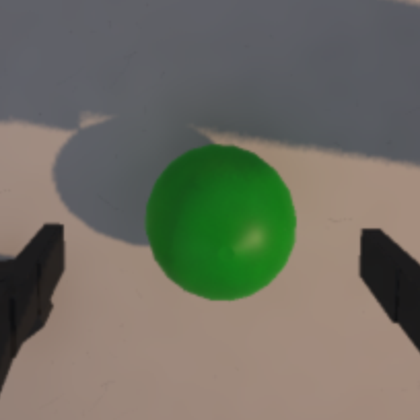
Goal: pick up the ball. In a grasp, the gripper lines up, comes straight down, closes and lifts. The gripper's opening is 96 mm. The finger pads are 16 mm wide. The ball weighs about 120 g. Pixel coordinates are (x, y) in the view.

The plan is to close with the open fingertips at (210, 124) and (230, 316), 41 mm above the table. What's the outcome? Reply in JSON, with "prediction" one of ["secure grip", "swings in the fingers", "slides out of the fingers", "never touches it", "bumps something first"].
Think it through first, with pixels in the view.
Way in: clear.
The fingers overlap it by 31 mm from their tips.
Width at the pads: 71 mm
Once gripped, the pads press on it about 10° from head-on.
Weight: about 120 g
Center of mass: (219, 219), 0 mm horizontally from the middle of where it's gripped
The pads can hold that.
Answer: {"prediction": "secure grip"}
